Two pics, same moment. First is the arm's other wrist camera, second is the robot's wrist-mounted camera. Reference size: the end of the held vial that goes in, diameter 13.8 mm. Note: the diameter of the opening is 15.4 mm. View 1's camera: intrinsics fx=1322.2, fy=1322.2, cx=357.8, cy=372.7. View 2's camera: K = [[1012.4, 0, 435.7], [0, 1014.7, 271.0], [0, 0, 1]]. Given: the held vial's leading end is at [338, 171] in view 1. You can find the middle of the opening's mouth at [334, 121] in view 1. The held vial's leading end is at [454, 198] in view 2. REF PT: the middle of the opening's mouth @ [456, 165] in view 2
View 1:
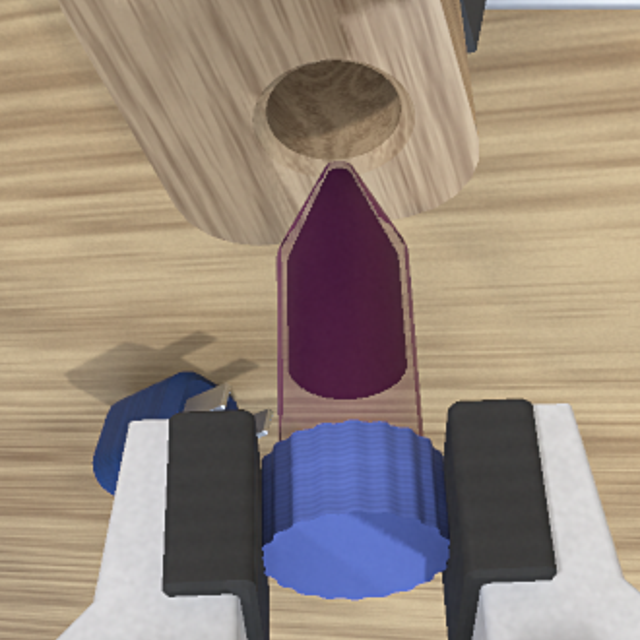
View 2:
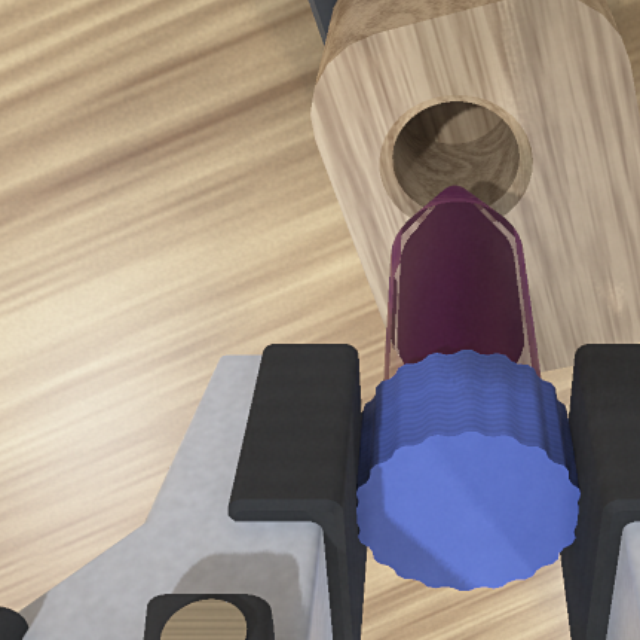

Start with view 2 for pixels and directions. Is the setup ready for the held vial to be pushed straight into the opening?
Yes. It's lined up and straight, so guide it straight in.
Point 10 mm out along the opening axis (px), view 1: [337, 187]
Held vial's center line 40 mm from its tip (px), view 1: [353, 488]
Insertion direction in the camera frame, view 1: [-0.05, -0.82, 0.57]
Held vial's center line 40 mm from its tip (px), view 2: [464, 449]
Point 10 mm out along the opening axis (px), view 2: [457, 208]
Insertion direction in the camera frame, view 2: [0.00, -0.56, 0.83]
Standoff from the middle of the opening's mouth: 7.8 mm
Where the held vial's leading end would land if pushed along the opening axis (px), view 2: [453, 165]
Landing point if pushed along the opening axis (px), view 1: [336, 121]
